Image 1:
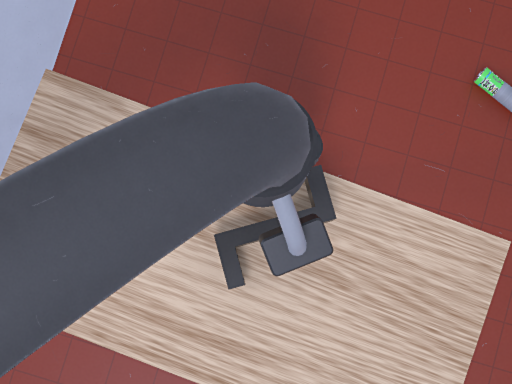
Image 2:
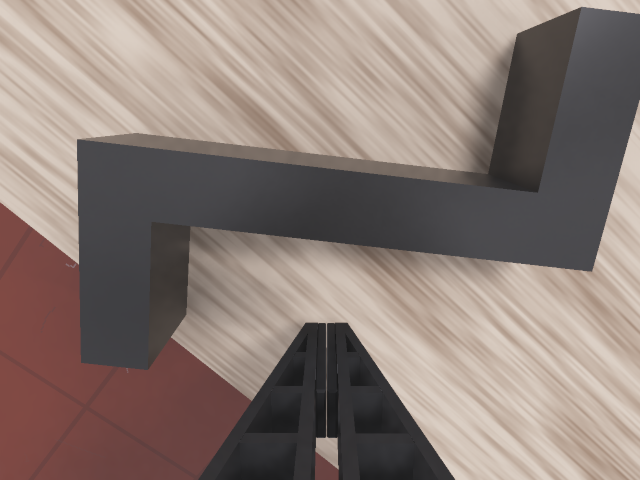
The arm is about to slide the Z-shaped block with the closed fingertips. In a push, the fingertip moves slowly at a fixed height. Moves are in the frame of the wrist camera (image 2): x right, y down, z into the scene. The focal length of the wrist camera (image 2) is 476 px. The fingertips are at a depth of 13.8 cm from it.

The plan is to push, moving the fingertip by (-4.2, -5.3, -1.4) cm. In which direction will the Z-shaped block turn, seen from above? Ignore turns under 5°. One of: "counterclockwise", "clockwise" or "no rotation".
clockwise

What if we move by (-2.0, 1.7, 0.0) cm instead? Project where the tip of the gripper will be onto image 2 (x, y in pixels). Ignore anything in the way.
(258, 400)
